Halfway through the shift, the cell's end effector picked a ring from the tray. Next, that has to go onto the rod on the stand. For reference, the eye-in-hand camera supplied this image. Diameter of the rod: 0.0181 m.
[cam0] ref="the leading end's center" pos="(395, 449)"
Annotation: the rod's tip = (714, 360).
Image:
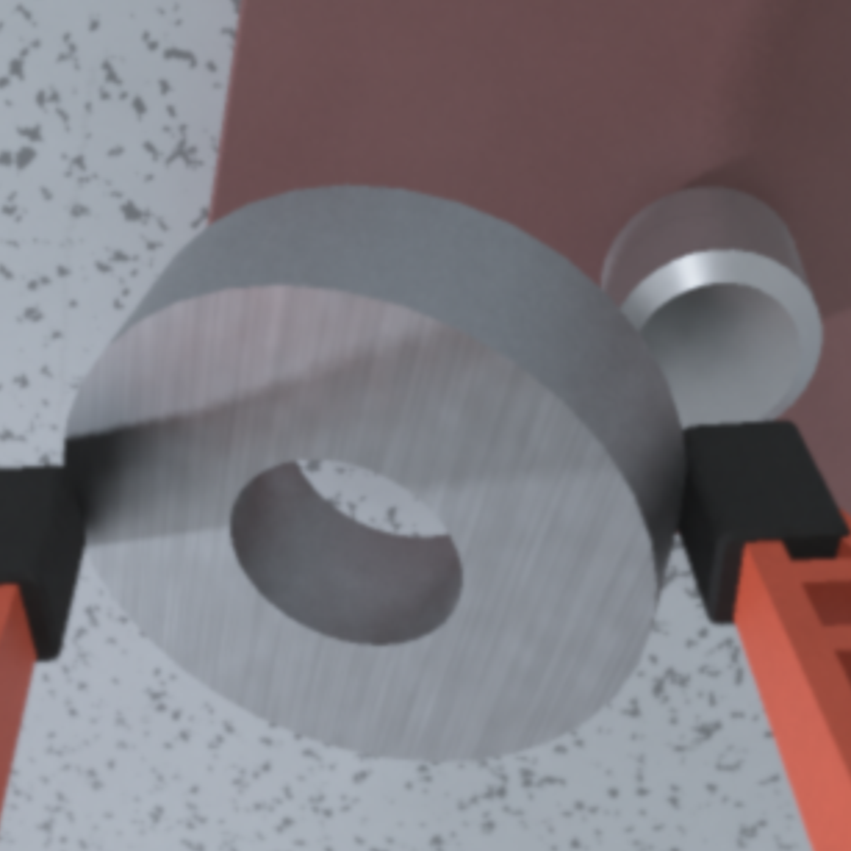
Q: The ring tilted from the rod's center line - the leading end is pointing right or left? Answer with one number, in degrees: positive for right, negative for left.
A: 12.7

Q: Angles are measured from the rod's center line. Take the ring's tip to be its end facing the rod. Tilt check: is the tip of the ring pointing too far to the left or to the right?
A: right

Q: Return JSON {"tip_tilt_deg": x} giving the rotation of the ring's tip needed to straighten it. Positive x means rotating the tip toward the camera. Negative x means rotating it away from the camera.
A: {"tip_tilt_deg": -7.9}

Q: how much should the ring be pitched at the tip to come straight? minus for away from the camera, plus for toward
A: -7.9°

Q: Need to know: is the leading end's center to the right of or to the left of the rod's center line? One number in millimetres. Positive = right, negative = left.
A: -26.5

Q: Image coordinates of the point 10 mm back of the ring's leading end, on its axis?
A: (358, 527)

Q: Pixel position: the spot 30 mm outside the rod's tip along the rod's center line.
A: (754, 555)

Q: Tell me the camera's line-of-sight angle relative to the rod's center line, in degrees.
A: 27.1°

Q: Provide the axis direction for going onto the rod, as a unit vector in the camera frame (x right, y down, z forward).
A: [0.13, -0.62, 0.78]

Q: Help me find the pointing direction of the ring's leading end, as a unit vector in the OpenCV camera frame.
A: [0.33, -0.70, 0.63]

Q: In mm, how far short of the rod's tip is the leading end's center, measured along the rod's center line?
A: 12.9 mm

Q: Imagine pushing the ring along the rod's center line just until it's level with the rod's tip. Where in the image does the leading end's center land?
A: (407, 377)

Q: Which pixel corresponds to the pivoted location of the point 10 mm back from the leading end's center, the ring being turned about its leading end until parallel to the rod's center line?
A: (384, 514)

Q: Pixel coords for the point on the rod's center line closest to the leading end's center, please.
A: (729, 433)
